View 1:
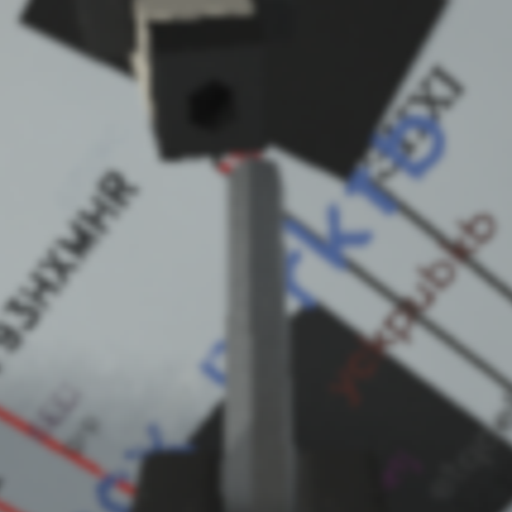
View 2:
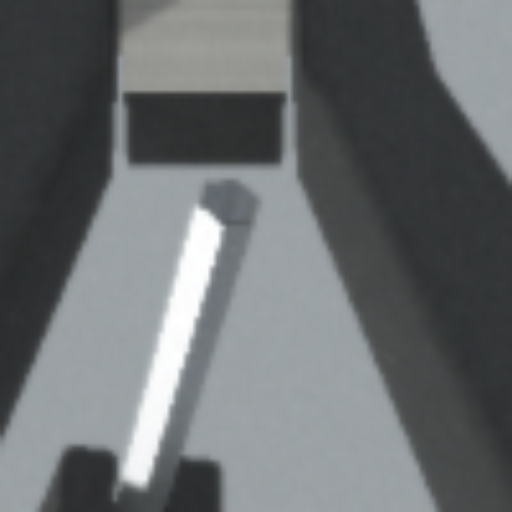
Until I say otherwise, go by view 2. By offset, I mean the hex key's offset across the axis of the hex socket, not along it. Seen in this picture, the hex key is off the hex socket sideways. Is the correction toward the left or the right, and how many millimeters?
Toward the left, 2.1 mm

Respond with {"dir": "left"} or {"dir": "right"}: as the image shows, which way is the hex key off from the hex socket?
{"dir": "right"}

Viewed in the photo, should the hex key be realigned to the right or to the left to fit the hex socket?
Left

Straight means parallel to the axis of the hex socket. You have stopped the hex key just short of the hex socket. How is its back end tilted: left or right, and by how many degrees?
Left, 11°

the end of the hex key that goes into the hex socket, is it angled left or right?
right

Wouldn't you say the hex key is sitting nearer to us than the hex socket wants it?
No

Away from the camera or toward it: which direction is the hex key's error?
Away from the camera.
